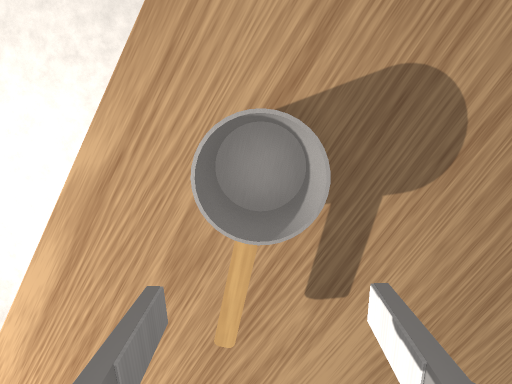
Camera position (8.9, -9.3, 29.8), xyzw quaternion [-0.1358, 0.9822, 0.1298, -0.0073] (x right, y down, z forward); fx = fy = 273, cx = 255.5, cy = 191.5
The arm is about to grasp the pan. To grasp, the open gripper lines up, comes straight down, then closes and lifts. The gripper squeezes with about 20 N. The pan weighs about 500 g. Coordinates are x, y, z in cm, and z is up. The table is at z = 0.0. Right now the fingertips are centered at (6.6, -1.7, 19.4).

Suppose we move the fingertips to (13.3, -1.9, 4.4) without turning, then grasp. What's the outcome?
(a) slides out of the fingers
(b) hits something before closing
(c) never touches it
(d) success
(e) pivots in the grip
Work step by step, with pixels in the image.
Open fingertips: (150, 184) and (243, 182)
Their height above the table: 4.4 cm
Way in: clear.
The fingers overlap it by 2.5 cm from their tips.
Width at the pads: 0.7 cm
Once gripped, the pads press on it head-on.
Weight: about 500 g
Center of mass: (258, 180), 5.5 cm horizontally from the middle of where it's gripped
The pads can hold that.
Answer: d

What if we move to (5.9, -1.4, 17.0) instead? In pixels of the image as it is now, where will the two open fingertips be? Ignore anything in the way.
(191, 284) and (360, 282)

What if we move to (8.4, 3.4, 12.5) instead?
(160, 295) and (282, 293)
